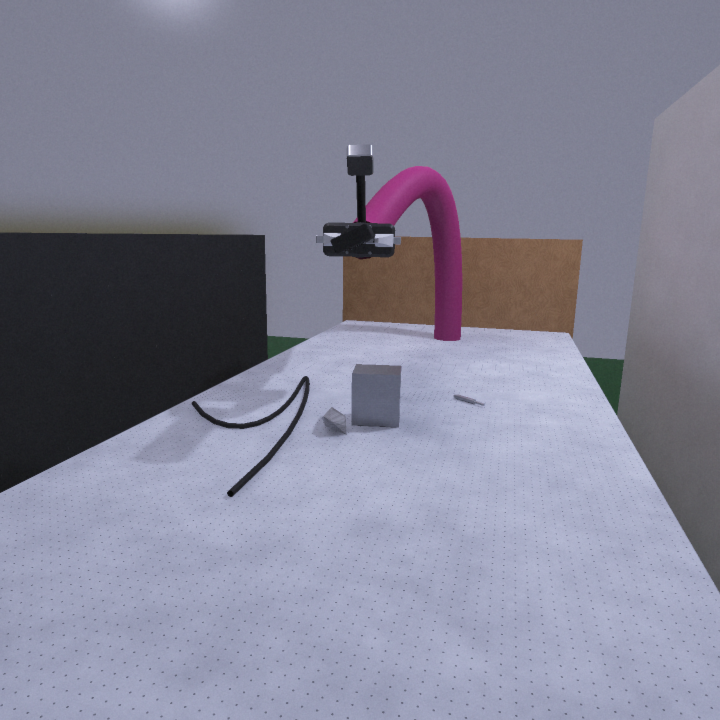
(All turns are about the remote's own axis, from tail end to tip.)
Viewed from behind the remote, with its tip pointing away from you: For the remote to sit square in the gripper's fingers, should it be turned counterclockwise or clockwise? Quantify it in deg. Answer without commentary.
Counterclockwise, 26 deg
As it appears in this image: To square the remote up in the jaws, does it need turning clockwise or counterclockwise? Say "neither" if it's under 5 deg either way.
Clockwise
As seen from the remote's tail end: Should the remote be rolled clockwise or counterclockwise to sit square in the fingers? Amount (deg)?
Counterclockwise, 26 deg
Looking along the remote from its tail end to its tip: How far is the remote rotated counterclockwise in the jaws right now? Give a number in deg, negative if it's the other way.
-26
